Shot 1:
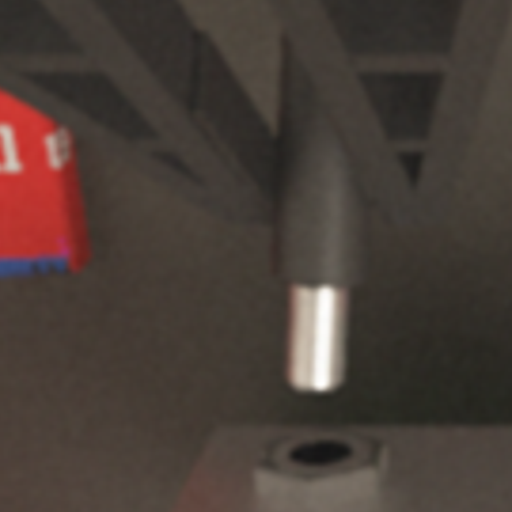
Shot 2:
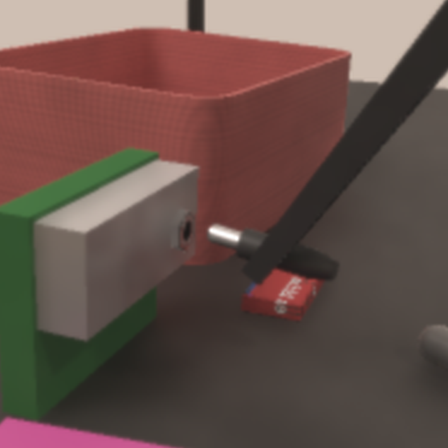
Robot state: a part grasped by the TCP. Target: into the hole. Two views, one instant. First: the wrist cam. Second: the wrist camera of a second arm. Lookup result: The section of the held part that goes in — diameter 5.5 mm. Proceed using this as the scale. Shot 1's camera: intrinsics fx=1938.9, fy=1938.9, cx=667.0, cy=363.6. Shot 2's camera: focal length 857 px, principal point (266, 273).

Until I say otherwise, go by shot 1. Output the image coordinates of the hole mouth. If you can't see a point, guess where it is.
(321, 453)

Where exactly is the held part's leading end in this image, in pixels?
(314, 385)

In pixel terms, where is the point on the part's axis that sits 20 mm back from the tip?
(324, 179)

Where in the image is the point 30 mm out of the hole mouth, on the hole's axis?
(299, 153)

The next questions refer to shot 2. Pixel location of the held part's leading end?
(210, 232)

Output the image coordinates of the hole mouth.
(187, 231)

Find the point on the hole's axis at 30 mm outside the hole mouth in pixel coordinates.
(282, 248)

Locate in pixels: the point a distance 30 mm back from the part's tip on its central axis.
(302, 261)

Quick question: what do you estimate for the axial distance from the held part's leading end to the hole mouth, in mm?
7.5 mm

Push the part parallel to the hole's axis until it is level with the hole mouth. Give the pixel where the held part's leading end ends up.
(187, 228)

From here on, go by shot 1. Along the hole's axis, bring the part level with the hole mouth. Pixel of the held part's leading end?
(319, 456)

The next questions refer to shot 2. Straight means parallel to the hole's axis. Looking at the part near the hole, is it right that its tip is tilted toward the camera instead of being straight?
No

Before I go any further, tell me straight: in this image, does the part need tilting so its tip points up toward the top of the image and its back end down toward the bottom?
No

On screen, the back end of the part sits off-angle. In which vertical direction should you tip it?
Up
